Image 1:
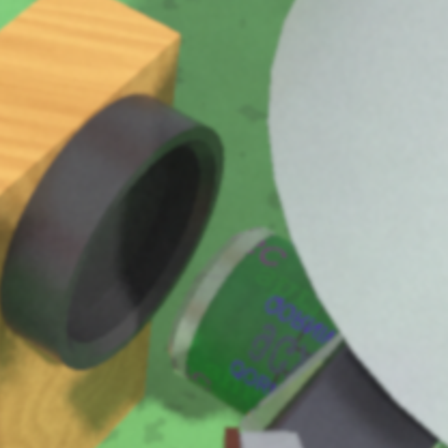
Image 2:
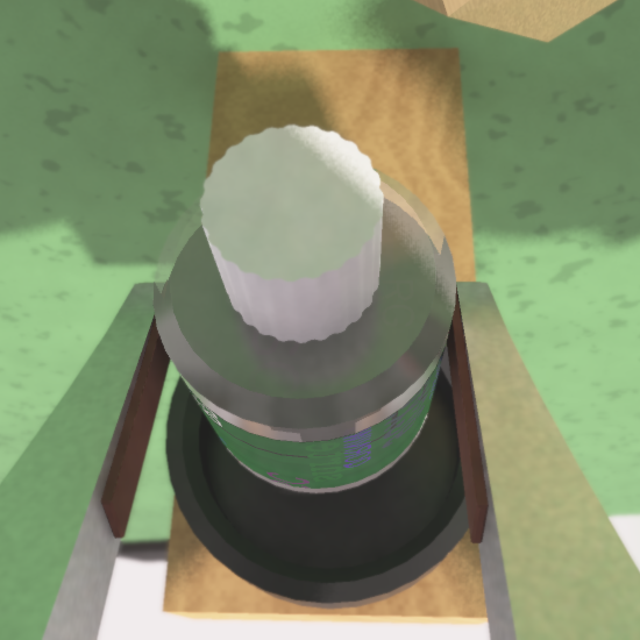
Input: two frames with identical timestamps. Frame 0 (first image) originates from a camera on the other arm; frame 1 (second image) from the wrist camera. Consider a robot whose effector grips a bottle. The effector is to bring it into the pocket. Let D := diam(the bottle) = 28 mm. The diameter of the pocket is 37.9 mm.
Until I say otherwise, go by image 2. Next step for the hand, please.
It's lined up and straight, so slide it straight in.
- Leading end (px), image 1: [211, 295]
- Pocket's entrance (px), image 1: [143, 252]
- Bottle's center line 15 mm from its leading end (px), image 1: [286, 340]
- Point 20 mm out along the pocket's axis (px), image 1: [241, 310]
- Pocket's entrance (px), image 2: [328, 425]
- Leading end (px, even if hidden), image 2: [319, 383]
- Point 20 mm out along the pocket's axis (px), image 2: [322, 379]
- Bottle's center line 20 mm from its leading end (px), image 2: [310, 321]
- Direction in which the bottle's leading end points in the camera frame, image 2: [0.05, 0.44, 0.90]
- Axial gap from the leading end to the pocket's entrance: 1.38 cm
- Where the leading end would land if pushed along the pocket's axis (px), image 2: [324, 414]
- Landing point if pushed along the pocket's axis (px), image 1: [145, 256]
